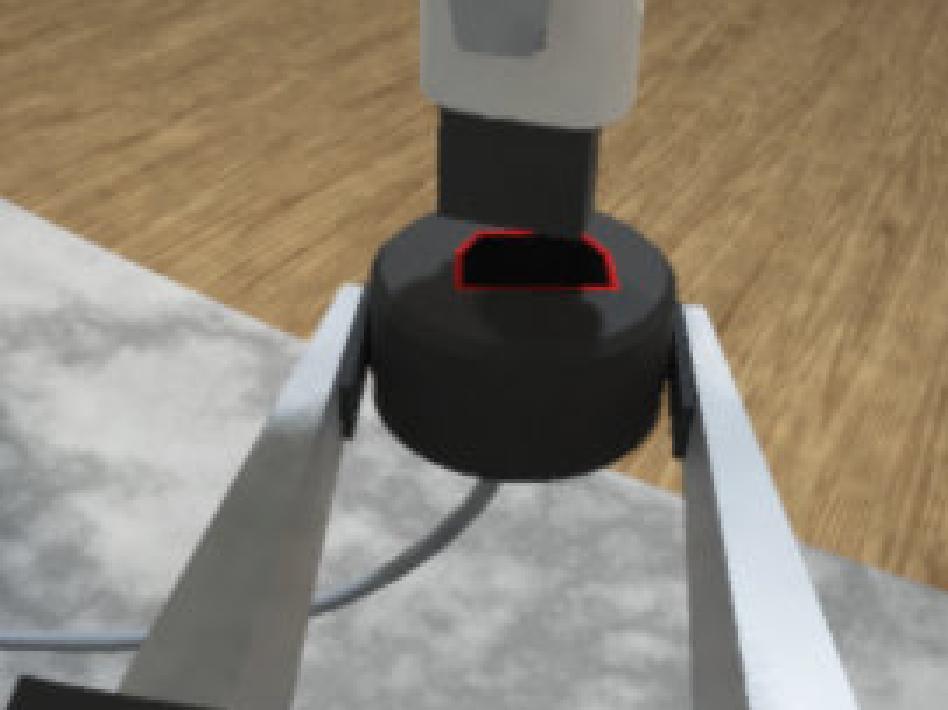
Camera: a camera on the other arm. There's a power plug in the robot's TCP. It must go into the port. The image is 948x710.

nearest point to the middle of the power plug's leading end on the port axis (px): [537, 202]
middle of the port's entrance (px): [533, 260]
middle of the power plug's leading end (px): [521, 204]
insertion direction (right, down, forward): [-0.02, 0.92, 0.40]
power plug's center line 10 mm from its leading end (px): [525, 129]

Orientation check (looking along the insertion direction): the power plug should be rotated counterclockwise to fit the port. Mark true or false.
True

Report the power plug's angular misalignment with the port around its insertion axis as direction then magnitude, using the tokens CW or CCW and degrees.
CW 18
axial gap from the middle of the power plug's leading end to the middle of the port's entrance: 7.9 mm

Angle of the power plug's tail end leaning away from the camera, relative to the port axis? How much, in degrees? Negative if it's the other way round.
-3

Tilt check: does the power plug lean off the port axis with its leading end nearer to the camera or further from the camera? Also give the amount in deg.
3° further

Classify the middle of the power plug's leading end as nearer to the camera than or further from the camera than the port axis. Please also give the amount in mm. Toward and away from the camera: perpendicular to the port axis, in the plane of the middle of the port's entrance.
0.5 mm nearer
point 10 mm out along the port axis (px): [538, 187]
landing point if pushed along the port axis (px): [518, 261]
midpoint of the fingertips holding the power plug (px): [514, 20]
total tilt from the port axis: 3°
